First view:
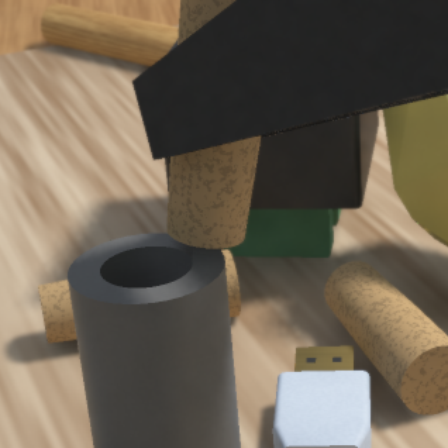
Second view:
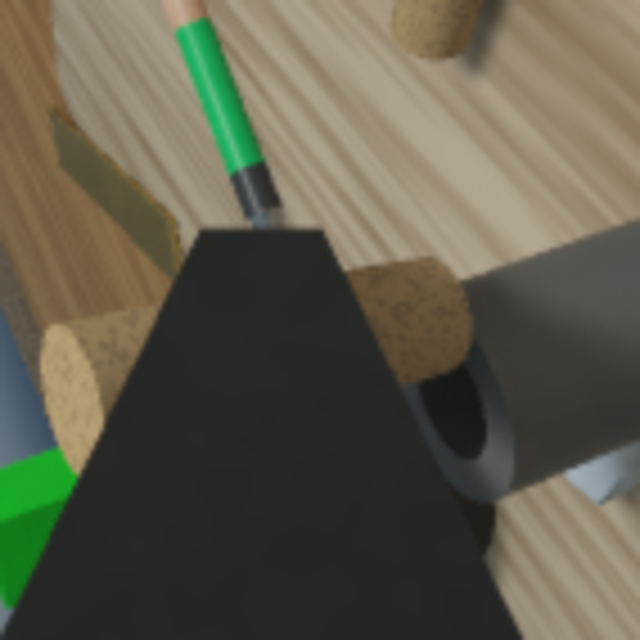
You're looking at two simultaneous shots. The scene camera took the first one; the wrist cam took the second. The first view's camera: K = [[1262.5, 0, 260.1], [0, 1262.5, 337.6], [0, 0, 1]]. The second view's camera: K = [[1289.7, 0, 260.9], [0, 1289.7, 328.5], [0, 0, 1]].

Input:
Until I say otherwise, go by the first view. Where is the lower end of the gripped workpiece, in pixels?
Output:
[205, 232]
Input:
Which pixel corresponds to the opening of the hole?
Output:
[146, 266]
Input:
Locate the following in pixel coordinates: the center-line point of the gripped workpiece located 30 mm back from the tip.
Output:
[225, 53]
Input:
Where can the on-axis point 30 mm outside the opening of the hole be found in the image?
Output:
[124, 86]
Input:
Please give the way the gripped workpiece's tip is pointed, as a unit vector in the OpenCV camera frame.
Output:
[-0.12, 0.88, 0.45]
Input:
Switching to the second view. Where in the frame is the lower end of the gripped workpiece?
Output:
[433, 314]
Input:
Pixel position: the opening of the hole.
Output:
[449, 400]
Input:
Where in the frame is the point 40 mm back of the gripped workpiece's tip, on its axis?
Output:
[101, 395]
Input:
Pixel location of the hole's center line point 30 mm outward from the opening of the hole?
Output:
[215, 490]
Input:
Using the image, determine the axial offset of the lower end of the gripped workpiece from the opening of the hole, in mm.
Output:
1.7 mm
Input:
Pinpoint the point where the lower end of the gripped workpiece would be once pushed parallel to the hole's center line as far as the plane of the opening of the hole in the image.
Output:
[447, 309]
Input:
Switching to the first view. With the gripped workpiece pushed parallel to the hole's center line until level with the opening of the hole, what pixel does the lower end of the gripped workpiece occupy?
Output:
[206, 242]
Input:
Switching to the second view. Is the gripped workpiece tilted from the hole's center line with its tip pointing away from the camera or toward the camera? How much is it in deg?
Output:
Away, 10 degrees
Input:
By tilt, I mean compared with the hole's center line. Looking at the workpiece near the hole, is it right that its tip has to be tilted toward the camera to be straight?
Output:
Yes
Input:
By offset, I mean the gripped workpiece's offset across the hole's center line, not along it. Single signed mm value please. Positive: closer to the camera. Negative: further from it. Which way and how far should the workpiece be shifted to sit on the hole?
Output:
-7.6
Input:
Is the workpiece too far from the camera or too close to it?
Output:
Too close to the camera, by 7.6 mm.
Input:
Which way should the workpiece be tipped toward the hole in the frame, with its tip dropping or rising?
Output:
rising
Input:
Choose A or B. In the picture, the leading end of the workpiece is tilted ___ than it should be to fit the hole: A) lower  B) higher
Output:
A
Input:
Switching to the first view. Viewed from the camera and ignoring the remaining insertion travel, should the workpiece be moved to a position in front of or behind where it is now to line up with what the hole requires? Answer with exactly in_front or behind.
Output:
in_front
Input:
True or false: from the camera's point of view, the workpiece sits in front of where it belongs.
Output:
False
